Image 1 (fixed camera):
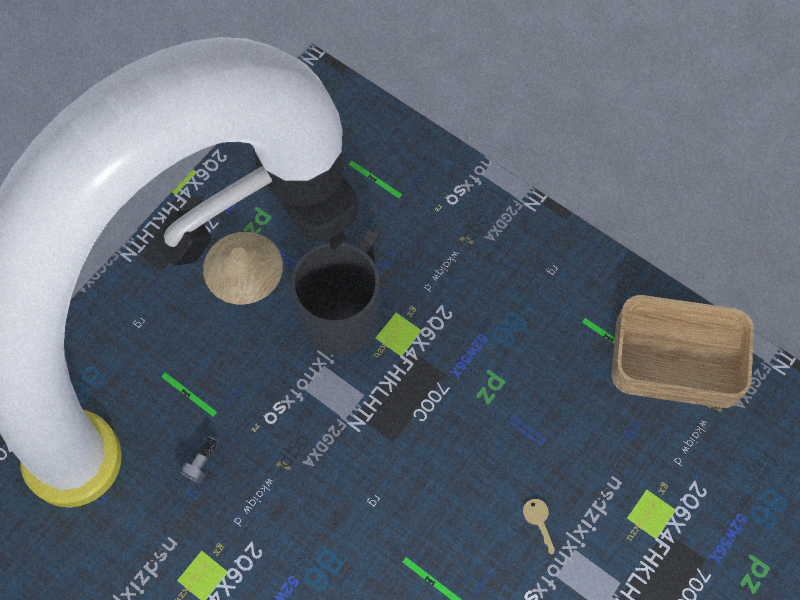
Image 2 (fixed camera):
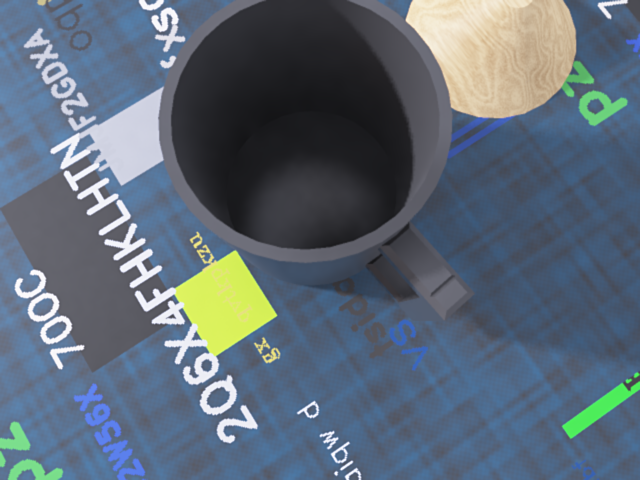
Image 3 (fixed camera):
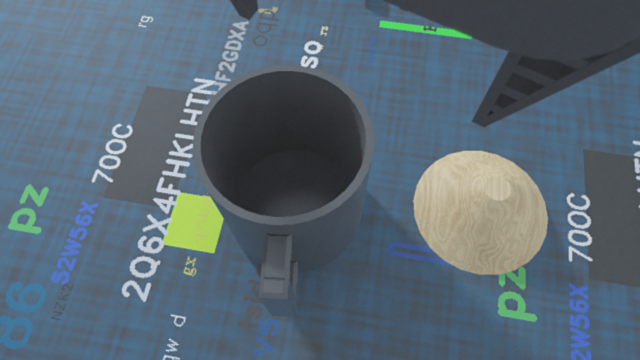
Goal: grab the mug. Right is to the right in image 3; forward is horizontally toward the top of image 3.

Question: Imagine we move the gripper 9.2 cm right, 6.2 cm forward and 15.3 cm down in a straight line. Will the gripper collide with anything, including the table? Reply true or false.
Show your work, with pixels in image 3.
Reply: Path of the gripper's tip: [358, 62] to [488, 134]
Height above the table: 16.5 cm to 1.2 cm
Nothing is in the way.
Answer: false
